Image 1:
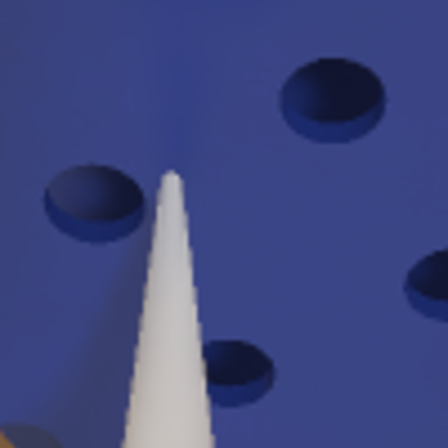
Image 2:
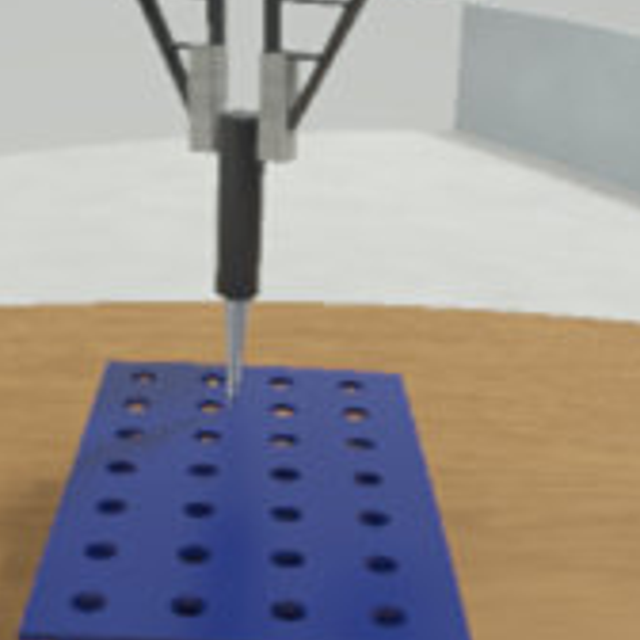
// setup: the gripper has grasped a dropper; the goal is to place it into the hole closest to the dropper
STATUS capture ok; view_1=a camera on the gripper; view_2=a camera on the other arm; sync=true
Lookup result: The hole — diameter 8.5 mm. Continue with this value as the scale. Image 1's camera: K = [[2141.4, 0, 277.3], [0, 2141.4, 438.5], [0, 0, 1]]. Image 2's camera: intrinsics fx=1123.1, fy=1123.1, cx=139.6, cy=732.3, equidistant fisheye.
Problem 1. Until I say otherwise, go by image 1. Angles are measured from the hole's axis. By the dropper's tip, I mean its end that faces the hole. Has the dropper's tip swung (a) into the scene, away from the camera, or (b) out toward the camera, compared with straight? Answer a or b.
b
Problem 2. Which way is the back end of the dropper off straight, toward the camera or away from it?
Away from the camera, by 2°.
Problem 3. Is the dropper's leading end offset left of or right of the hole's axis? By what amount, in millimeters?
6 mm right
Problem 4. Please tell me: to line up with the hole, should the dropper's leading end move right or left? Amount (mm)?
6 mm left
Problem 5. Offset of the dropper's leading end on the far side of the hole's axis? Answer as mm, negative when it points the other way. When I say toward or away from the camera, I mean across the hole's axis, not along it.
-4
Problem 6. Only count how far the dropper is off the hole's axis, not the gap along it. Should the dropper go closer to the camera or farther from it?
Farther
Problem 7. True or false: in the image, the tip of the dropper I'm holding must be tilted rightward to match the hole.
True
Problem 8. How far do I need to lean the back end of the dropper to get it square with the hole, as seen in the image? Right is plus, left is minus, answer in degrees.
-2°
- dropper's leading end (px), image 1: (171, 180)
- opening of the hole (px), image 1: (94, 204)
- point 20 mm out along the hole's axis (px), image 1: (76, 372)
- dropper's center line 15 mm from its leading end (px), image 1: (169, 310)
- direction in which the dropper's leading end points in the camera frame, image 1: [-0.03, -0.75, 0.66]
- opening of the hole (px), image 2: (210, 405)
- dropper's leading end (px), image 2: (232, 407)
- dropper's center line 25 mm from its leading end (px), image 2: (235, 332)
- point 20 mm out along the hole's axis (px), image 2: (211, 345)
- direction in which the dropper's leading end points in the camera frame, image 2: [0.01, 0.73, 0.69]
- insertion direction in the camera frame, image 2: [0.01, 0.76, 0.64]
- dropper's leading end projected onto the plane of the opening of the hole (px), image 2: (232, 407)
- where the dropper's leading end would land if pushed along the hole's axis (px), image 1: (171, 179)
